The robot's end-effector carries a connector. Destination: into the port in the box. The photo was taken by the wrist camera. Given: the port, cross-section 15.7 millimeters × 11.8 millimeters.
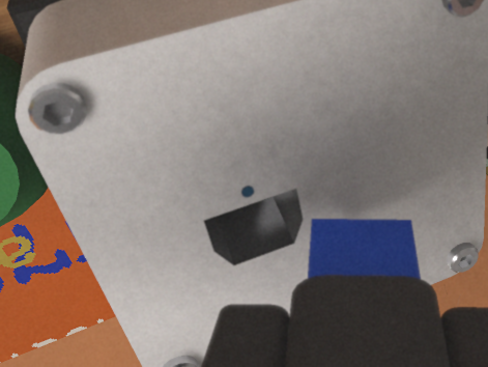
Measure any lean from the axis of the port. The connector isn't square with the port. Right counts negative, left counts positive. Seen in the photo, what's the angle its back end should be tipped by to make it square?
-20.4°
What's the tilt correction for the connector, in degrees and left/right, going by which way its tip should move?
20.4° left
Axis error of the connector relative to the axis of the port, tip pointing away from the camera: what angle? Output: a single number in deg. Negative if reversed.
8.1
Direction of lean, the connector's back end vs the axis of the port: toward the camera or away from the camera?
Toward
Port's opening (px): (258, 230)
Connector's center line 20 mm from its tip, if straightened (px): (420, 346)
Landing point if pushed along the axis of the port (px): (336, 206)
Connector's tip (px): (360, 245)
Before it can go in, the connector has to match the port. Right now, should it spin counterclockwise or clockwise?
counterclockwise
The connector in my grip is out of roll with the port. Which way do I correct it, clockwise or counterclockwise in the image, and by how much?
Counterclockwise, by 7.7°.
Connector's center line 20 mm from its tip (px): (364, 353)
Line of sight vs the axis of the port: 43.1 degrees
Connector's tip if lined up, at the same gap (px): (275, 274)
